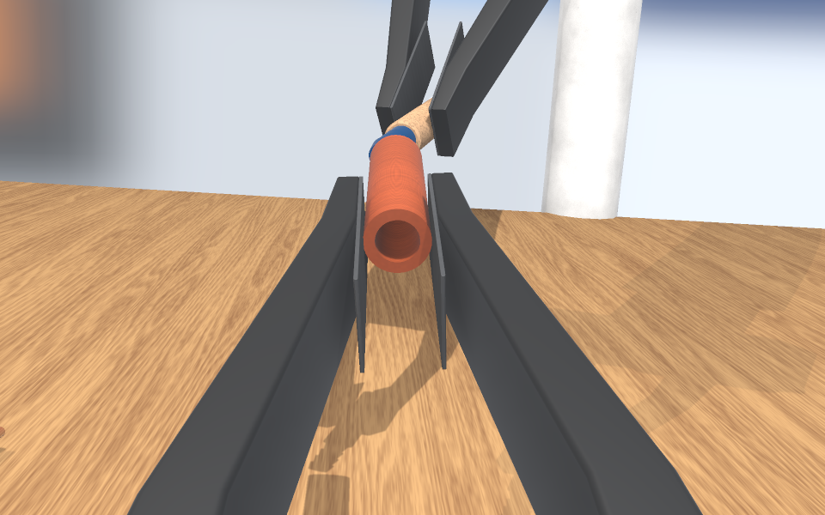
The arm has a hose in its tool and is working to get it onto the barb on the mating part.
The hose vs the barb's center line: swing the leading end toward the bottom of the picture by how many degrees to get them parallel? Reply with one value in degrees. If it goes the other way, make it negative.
2
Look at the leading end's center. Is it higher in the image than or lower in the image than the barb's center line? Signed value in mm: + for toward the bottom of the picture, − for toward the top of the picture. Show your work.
Leading end at (396, 159), barb at (380, 156)
Gap along the axis ≈ 2.2 mm
Pushed straight on, it lands at (398, 157)
Its miss has a component of 0.4 px toward the bottom of the picture
Scale that way ≈ 4.07 px/mm
Offset = 0.4 / 4.07 = 0.1 mm
Answer: 0.1
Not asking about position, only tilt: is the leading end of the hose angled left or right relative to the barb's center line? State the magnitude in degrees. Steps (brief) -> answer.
Leading end at (396, 159)
50 mm back along its center line: (397, 238)
If it were straight, that would be at (315, 224)
The difference has a component of 78.2 px right
At about 5.24 px/mm, that's 78.2 / 5.24 = 14.9 mm
Its tail end leans asin(14.9 / 50) = 17° that way, so its leading end points left
Answer: Left, 17 deg
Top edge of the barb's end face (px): (380, 143)
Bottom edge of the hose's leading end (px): (396, 184)
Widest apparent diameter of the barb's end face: 25 px
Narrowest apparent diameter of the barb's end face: 23 px
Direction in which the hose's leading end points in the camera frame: [-0.02, -0.39, 0.92]
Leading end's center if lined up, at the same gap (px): (377, 158)
